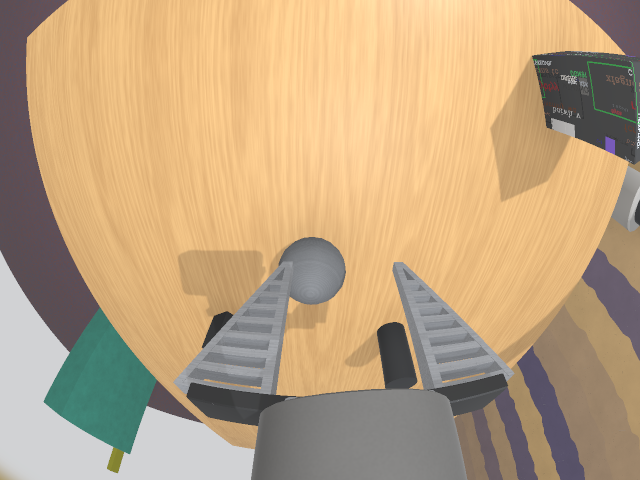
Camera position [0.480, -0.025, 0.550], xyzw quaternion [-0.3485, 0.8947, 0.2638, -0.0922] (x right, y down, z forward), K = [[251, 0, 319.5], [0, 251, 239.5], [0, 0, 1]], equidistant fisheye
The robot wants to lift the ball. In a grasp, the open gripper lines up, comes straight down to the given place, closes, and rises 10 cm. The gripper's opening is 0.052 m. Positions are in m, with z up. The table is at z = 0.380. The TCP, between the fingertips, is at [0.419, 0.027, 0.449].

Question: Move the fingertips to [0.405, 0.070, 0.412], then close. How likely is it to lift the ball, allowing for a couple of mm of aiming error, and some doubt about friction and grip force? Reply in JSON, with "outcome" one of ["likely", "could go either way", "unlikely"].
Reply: {"outcome": "could go either way"}

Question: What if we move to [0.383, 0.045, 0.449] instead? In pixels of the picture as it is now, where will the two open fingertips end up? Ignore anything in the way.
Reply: [322, 314] and [404, 312]
